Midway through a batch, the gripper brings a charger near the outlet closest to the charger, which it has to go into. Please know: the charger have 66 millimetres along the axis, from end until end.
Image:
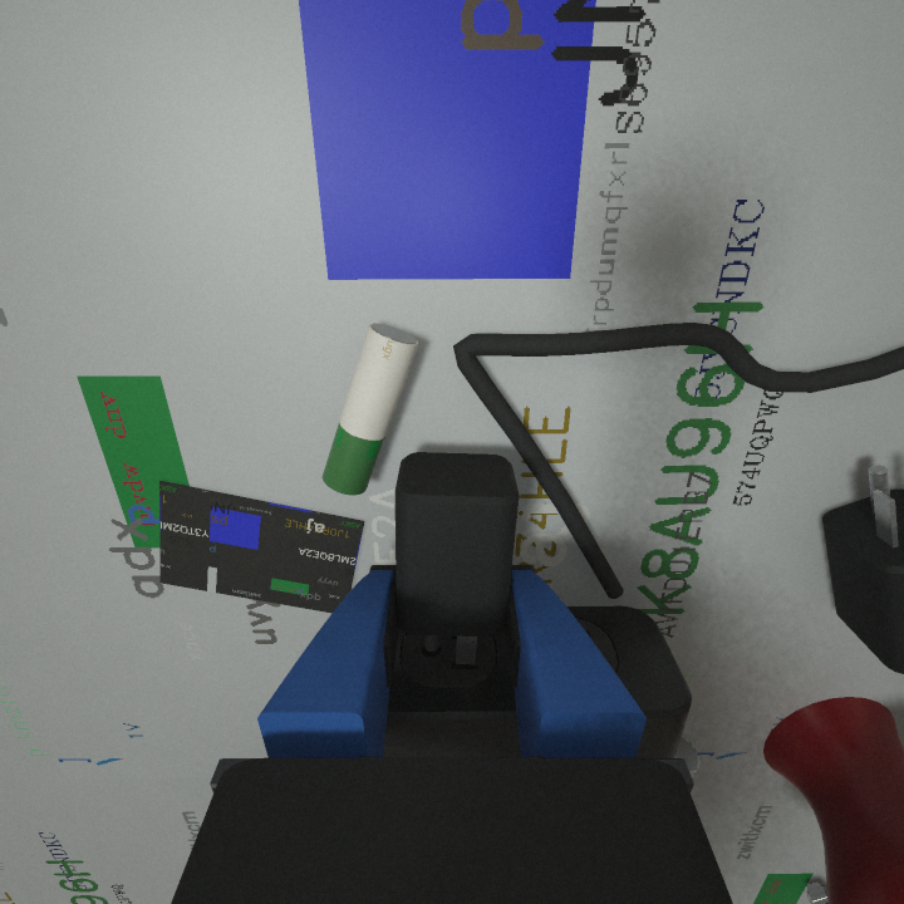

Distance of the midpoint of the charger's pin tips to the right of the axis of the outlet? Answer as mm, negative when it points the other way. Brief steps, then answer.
Tip at (449, 647), outlet at (448, 649)
Gap along the axis ≈ 2.0 mm
Pushed straight in, it lands at (449, 652)
Its miss has a component of 0.8 px to the right
Scale that way ≈ 2.98 px/mm
Offset = 0.8 / 2.98 = 0.3 mm
Answer: +0.3
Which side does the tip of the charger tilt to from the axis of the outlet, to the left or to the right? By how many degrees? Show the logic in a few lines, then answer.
Tip at (449, 647)
50 mm back along its center line: (454, 520)
If it were straight, that would be at (449, 521)
The difference has a component of 5.9 px to the right
At about 3.44 px/mm, that's 5.9 / 3.44 = 1.7 mm
Its tail end leans asin(1.7 / 50) = 2° that way, so its tip points to the left
Answer: Left, 2°
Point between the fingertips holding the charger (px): (451, 584)
